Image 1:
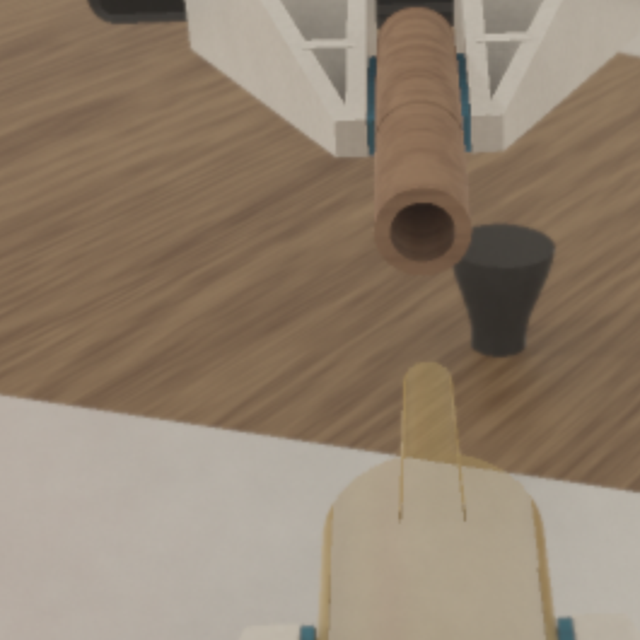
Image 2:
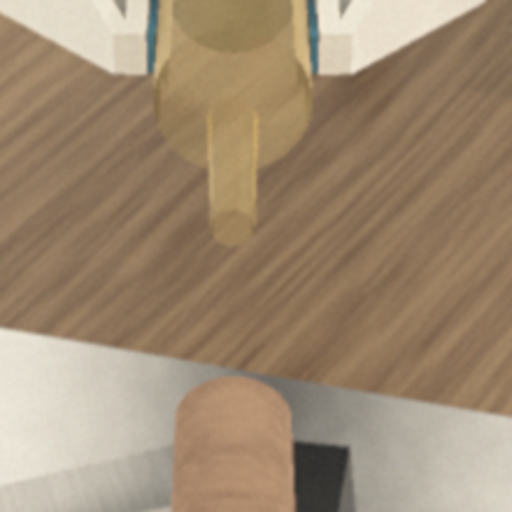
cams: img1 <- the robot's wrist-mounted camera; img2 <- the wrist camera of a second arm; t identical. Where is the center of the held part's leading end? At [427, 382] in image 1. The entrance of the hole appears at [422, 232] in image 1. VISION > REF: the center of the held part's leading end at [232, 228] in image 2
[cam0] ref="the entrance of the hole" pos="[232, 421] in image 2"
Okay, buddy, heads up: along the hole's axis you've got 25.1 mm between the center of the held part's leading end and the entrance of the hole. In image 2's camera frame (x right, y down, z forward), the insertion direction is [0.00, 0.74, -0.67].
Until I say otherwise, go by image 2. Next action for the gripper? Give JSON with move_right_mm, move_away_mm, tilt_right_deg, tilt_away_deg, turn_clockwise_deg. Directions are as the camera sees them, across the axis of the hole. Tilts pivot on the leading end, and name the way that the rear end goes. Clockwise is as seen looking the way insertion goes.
{"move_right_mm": 0.0, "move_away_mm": 0.0, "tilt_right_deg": 0, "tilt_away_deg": 0, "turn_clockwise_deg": 0}
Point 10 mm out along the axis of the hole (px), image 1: [424, 287]
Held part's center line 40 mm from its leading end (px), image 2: [232, 2]
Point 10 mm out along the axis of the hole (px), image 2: [232, 338]
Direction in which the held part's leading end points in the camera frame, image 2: [0.00, 0.74, -0.67]
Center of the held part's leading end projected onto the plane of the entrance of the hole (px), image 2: [232, 421]
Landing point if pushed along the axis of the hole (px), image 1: [422, 232]
